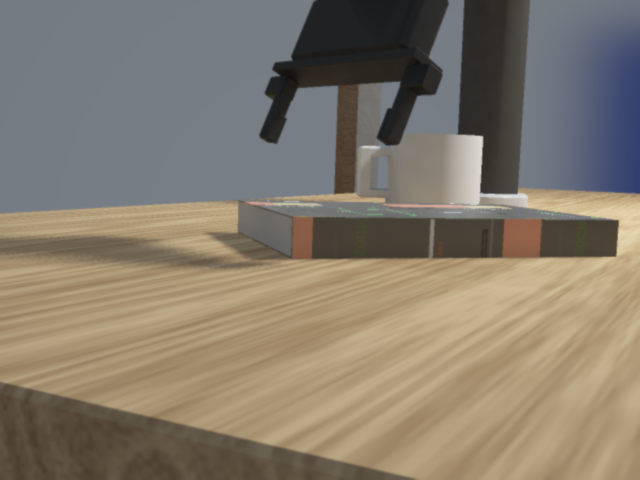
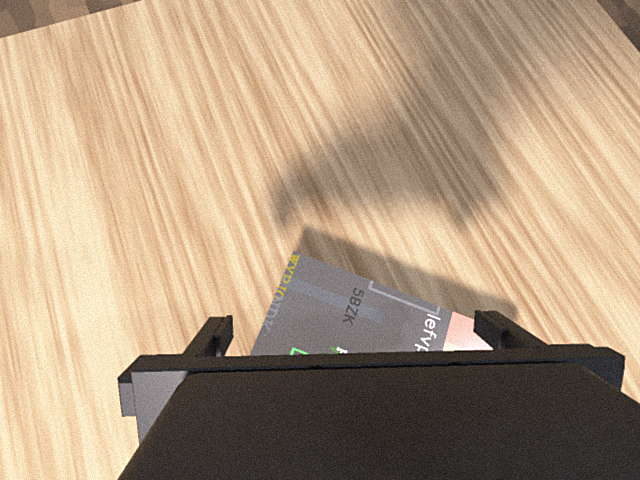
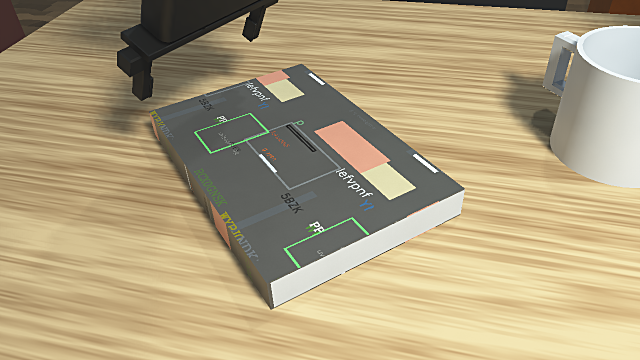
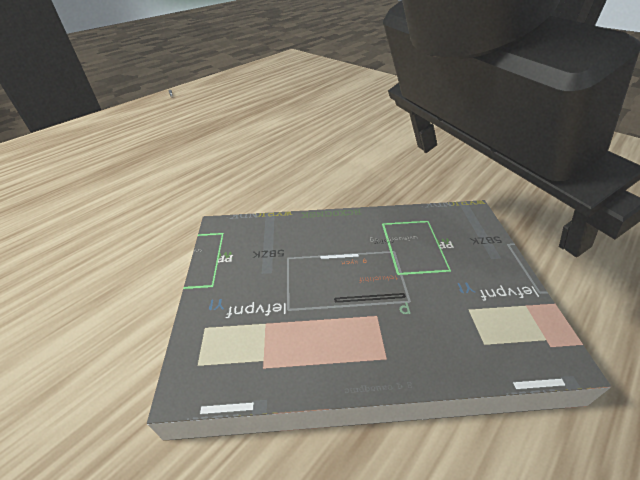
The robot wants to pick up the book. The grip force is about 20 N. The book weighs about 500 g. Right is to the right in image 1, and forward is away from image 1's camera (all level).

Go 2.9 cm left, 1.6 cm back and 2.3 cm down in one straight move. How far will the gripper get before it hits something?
All the way
